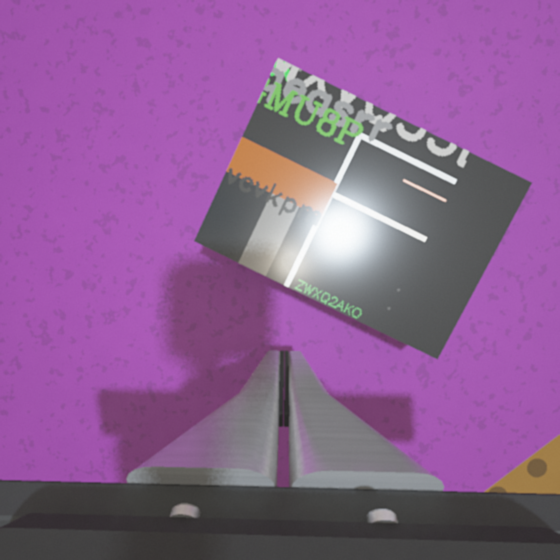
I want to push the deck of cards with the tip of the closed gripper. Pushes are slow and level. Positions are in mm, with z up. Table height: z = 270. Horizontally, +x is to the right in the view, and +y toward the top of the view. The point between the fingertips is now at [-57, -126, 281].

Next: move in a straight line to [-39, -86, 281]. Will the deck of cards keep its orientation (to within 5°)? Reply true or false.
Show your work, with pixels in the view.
The push goes from [284, 356] to [334, 250].
In the view, it goes mostly up.
The center of mass is at [352, 218].
The push's line passes through the center of mass.
Pushing up, through the center of mass, slides it with almost no turn.
Answer: true

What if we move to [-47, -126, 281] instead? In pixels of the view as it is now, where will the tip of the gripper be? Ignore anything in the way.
[310, 356]

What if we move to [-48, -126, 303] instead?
[318, 384]

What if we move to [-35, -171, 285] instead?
[345, 482]
